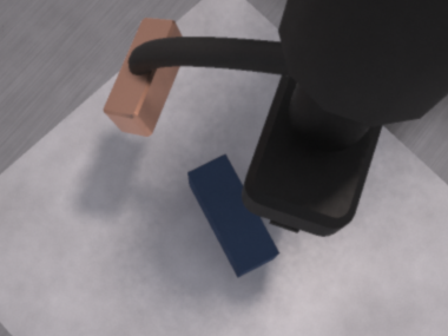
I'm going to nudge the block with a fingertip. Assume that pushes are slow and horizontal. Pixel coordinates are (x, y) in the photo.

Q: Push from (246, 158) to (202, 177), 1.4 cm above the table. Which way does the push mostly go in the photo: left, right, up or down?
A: left

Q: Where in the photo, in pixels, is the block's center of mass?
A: (231, 217)

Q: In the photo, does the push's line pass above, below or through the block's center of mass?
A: Above it

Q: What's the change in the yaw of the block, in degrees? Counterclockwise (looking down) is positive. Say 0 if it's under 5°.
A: 32
